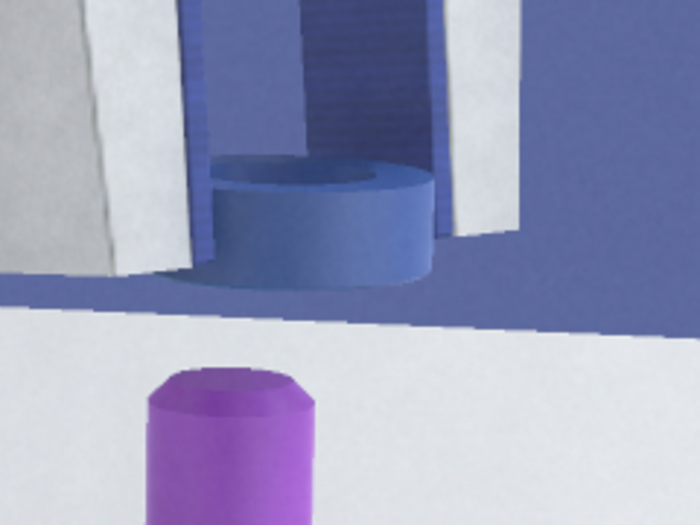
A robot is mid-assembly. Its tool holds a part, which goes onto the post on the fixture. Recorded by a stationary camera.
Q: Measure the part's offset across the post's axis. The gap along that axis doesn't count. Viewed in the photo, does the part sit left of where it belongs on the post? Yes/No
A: No
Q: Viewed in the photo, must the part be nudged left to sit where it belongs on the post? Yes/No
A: Yes
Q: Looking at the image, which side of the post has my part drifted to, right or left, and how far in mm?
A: Right, 4.3 mm
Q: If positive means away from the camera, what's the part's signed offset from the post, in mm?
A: -8.4 mm
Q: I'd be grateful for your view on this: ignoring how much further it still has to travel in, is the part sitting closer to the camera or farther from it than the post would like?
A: closer
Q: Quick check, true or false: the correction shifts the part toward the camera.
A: False
